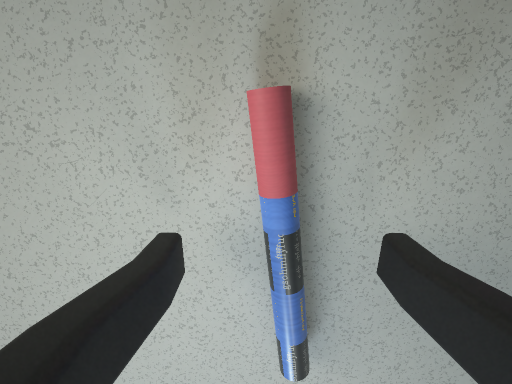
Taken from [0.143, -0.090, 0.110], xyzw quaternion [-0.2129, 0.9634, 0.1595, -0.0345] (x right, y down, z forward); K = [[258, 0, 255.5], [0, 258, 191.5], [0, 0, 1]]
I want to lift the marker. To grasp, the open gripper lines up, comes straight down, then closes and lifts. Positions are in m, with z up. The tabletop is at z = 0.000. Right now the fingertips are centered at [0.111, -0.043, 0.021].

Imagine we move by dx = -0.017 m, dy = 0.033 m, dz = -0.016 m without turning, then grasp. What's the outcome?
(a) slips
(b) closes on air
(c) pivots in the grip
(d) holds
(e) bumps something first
d

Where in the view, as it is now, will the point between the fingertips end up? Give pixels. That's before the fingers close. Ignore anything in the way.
[279, 301]

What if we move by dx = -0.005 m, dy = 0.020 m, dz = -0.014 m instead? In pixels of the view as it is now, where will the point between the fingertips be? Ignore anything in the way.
[268, 276]

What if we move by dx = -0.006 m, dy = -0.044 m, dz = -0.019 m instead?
[337, 152]
